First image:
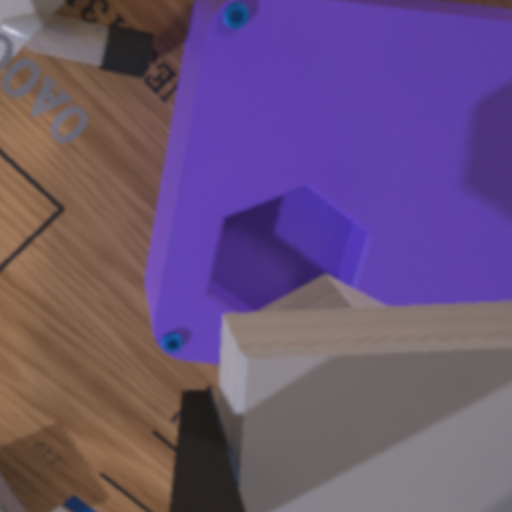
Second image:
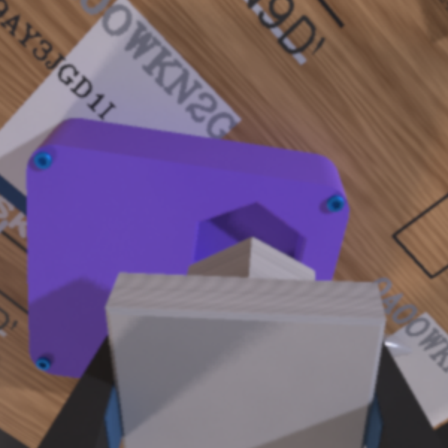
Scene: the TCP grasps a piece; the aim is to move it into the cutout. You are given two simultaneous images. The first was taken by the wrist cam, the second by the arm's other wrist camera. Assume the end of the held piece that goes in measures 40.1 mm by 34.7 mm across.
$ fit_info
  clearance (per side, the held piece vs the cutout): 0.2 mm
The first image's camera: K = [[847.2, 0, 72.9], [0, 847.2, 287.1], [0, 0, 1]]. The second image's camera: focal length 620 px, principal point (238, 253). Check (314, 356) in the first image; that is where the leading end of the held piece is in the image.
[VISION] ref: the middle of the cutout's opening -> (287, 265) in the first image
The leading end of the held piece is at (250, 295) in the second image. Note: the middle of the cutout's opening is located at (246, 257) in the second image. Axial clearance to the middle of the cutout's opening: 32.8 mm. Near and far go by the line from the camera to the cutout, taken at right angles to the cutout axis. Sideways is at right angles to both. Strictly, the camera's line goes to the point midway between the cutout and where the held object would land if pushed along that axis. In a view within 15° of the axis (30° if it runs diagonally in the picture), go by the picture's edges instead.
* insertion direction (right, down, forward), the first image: [0.00, -0.45, 0.89]
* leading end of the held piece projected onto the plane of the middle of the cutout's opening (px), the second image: (250, 241)
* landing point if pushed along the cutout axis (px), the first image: (280, 288)
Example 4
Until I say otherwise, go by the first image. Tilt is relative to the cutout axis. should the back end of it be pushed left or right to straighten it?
left
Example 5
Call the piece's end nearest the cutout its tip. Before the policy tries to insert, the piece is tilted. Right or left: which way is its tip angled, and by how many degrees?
Left, 3.2 degrees
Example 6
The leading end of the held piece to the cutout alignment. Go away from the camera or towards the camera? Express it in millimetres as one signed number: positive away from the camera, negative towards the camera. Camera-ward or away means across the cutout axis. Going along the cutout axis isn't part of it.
-5
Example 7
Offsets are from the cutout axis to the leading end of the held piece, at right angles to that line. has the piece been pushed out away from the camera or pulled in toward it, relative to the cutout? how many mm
pushed out away from the camera, 5 mm
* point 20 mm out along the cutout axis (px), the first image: (308, 302)
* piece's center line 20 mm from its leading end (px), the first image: (346, 407)
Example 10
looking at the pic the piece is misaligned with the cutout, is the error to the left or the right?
to the left
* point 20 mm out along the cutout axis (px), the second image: (246, 289)
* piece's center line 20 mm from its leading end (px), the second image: (247, 340)
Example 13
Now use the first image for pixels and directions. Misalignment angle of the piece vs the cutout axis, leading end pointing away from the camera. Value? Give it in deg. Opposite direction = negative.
0.7
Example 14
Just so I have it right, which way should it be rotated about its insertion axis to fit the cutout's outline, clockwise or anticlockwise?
Clockwise
